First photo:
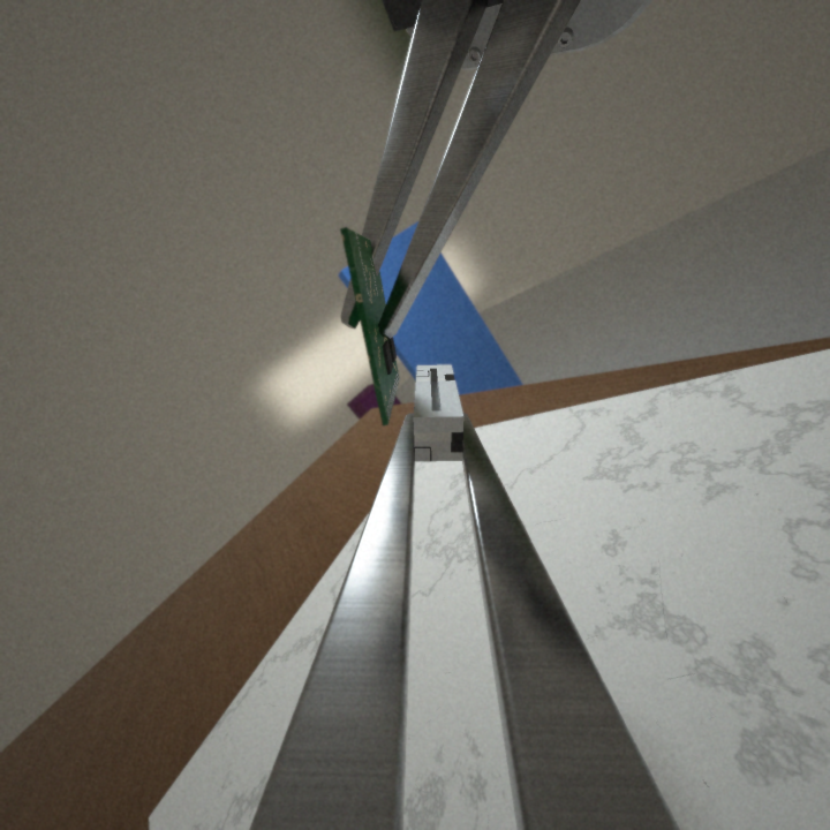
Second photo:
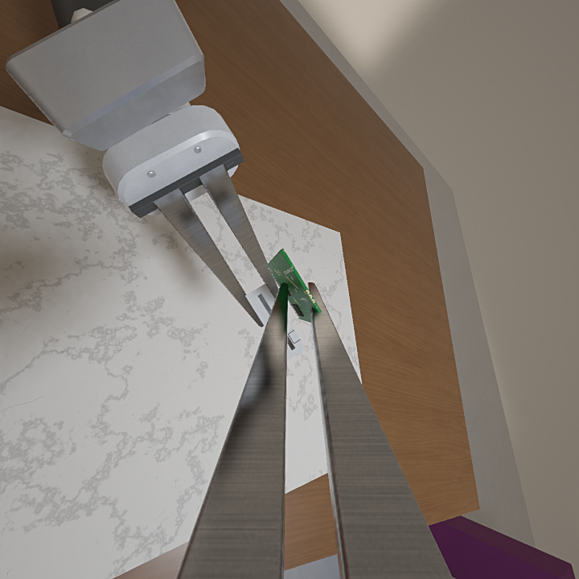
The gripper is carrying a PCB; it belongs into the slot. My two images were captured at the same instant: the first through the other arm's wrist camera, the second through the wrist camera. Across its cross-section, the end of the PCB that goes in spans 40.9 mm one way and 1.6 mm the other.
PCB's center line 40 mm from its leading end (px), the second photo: x=300, y=289
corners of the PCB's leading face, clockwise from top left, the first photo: x=395, y=380, x=399, y=379, x=388, y=425, x=382, y=426
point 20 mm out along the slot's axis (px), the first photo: x=434, y=331
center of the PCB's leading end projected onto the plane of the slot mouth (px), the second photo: x=283, y=291
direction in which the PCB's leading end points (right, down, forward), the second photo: [-0.23, 0.06, 0.97]
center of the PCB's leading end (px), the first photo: x=392, y=398
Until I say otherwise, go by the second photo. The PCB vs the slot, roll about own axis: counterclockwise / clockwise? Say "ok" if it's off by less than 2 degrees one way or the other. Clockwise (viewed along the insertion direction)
ok
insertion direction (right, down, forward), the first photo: [0.04, 0.90, 0.43]
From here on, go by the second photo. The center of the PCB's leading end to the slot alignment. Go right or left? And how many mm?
left, 5 mm
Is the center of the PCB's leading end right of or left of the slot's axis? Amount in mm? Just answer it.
right, 5 mm
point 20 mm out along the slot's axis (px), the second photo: x=278, y=326
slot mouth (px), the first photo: x=434, y=386
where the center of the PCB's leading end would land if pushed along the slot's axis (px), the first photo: x=392, y=402
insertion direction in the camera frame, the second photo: [-0.11, 0.03, 0.99]
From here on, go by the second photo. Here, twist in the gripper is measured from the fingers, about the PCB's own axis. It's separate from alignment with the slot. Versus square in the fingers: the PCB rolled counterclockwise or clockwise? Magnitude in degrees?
counterclockwise, 31.7 degrees
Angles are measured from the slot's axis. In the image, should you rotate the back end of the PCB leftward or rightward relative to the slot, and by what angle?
Leftward, 7.0°
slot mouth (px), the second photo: x=276, y=322
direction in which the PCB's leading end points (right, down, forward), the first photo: [0.16, 0.91, 0.38]
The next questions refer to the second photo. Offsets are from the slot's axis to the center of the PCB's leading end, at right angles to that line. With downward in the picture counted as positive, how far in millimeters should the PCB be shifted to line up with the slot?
+20 mm
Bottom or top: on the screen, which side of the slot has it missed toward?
top
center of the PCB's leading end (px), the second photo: x=283, y=291
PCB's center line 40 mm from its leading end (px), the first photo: x=367, y=268
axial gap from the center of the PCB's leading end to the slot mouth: 1 mm
